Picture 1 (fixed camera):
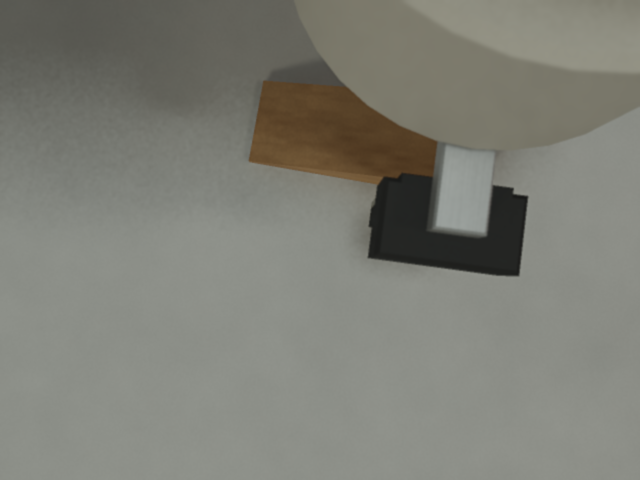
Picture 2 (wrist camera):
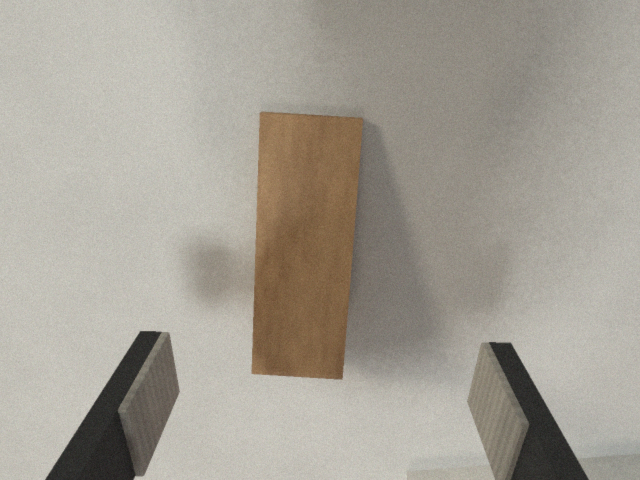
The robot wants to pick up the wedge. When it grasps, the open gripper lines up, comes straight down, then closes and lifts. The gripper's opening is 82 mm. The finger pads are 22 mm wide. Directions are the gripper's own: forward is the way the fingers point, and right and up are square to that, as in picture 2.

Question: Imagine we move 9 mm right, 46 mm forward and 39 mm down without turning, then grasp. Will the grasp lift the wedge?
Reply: No

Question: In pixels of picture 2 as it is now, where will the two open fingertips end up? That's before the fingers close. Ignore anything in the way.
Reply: (246, 357) and (445, 364)

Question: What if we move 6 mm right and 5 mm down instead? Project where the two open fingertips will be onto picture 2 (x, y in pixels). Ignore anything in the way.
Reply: (199, 376) and (492, 386)

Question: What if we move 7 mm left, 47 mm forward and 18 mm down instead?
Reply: (204, 314) and (412, 321)

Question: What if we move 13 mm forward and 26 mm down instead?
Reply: (199, 394) and (447, 403)

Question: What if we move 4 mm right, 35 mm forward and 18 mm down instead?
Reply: (223, 333) and (446, 340)
